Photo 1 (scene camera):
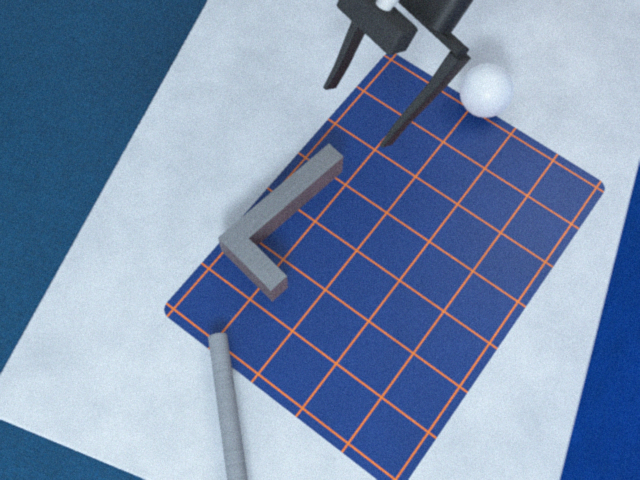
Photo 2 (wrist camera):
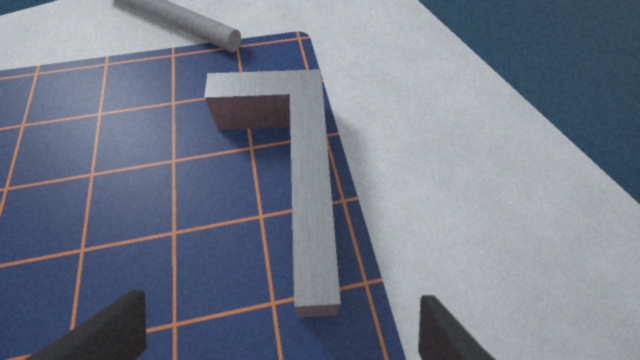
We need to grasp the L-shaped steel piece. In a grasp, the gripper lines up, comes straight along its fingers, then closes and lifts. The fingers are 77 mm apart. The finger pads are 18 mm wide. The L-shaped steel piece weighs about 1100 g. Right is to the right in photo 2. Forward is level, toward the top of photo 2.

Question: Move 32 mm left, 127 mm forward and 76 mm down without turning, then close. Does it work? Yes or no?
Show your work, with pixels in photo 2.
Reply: Open fingertips: (194, 129) and (312, 131)
Their height above the table: 19 mm
Way in: a finger hits the L-shaped steel piece at (317, 144).
Answer: No

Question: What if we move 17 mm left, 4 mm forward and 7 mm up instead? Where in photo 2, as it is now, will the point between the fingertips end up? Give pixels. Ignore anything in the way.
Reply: (216, 302)

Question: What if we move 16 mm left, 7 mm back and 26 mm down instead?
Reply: (240, 354)

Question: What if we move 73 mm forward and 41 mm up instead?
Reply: (283, 28)

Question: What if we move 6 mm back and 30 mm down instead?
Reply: (289, 351)

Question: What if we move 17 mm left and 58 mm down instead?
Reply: (253, 341)

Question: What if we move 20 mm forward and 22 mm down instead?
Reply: (290, 270)

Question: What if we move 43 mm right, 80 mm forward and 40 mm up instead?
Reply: (428, 14)
